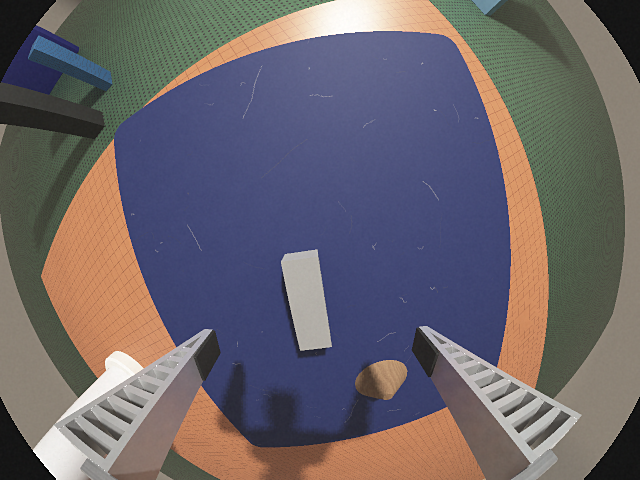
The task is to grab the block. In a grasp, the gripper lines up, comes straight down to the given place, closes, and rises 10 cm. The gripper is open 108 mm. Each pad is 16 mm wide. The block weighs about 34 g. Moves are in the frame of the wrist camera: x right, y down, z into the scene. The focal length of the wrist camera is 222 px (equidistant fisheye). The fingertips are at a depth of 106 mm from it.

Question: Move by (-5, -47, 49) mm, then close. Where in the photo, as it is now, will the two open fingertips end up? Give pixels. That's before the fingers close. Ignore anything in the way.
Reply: (236, 252) and (384, 250)

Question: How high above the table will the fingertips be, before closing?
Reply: 7 mm

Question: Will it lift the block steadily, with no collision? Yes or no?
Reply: Yes

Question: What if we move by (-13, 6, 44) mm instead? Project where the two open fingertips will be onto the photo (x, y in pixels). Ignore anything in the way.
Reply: (228, 322) and (373, 322)

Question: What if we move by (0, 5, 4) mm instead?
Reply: (221, 346) and (410, 343)
